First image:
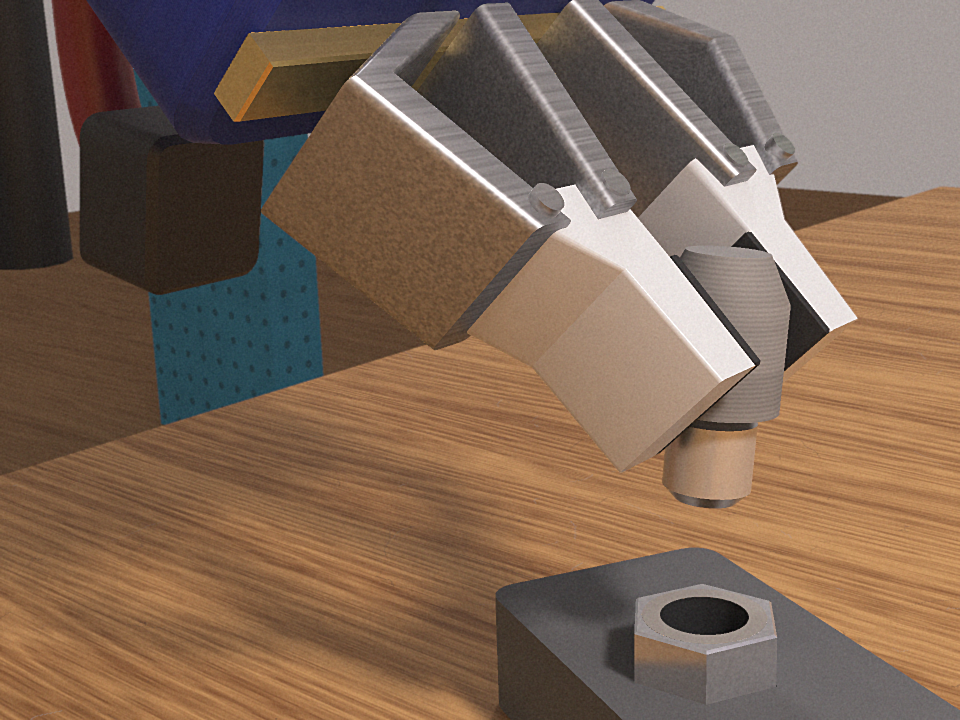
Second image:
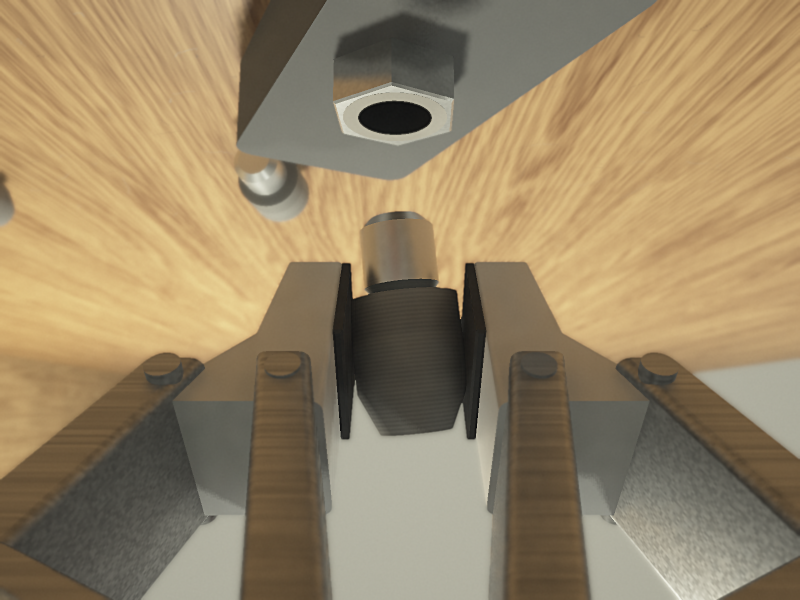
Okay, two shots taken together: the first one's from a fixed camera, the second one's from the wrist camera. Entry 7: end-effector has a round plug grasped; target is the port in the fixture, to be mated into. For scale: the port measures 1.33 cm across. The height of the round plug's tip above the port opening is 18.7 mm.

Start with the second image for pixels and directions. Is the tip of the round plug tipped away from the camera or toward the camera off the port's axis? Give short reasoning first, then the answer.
If it were straight, the round plug would be seen about 72° from end-on
It's seen about 74° from end-on
Its rear end leans 74 - 72 = 2° away from the camera, so its tip points toward the camera
=> Toward
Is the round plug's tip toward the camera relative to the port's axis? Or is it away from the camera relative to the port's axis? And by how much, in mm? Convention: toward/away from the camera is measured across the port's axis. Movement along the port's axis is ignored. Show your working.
The second image: tip at (394, 218), port at (395, 118)
The first image: tip at (705, 498), port at (704, 615)
Let g be the gap along the axis, d the offset away from the second image's camera, and s the offset to the right in the second image
s ≈ 0.0 mm
In the second image it looks 16.8 mm out along the axis: 0.9 g + 0.45 d = 16.8
In the first image it looks 0.0 mm across the axis (right is positive): 0.86 d + 0.52 s = 0.0
Solving: g = 18.7 mm, d = 0.0 mm
=> 0.0 mm
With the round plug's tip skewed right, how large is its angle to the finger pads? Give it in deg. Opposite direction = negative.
-6
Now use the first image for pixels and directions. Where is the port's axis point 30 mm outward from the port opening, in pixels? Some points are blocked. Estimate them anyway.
(705, 425)
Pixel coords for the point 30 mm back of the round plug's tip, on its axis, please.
(724, 297)
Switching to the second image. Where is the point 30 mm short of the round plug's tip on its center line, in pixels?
(412, 391)
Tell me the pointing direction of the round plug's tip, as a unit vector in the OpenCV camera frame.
[-0.10, -0.98, 0.14]
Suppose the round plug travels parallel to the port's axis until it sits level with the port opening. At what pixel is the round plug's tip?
(395, 118)
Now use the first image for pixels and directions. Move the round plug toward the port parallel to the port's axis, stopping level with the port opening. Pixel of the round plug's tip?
(704, 615)
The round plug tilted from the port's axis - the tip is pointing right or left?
Left
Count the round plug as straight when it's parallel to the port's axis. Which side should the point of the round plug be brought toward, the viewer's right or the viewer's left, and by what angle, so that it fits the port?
The viewer's right, 5°
